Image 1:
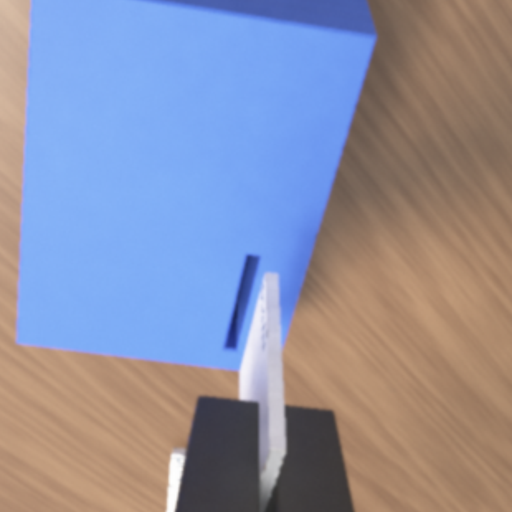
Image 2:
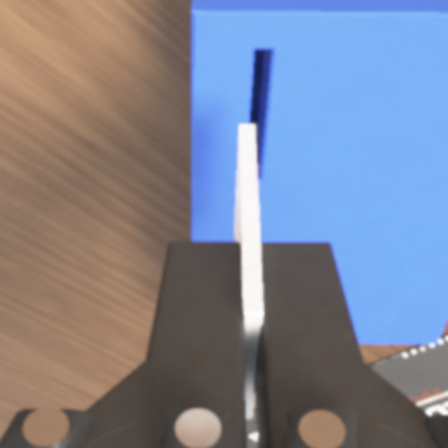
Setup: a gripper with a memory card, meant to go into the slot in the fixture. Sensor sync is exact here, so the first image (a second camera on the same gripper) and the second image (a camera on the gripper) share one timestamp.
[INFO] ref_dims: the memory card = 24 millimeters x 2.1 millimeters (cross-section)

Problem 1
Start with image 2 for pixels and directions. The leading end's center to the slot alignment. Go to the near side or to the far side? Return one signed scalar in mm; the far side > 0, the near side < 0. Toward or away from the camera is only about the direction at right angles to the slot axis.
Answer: -5.0
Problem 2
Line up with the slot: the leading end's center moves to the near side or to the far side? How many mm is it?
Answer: 5.0 mm to the near side
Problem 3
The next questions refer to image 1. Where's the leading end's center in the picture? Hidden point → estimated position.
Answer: x=258, y=323
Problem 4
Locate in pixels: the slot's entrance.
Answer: x=241, y=305
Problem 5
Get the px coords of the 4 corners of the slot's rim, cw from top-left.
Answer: x=247, y=255, x=261, y=257, x=236, y=350, x=224, y=349
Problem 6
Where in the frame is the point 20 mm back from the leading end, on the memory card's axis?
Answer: x=260, y=426
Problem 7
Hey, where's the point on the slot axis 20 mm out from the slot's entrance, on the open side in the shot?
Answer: x=240, y=398
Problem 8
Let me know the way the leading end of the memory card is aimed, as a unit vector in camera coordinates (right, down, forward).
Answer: [0.00, -0.53, 0.85]
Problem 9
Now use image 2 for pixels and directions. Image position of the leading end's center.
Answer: x=243, y=186
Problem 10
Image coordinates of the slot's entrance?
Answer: x=257, y=120
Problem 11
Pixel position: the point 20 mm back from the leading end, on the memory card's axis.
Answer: x=246, y=294
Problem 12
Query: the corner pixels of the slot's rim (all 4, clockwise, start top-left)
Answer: x=254, y=50, x=272, y=50, x=260, y=180, x=245, y=180
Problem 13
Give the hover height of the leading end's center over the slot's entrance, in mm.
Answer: 8.5
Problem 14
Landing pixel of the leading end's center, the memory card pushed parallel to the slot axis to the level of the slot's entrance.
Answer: x=242, y=147
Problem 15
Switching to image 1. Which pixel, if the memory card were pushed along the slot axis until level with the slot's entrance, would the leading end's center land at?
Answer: x=257, y=286
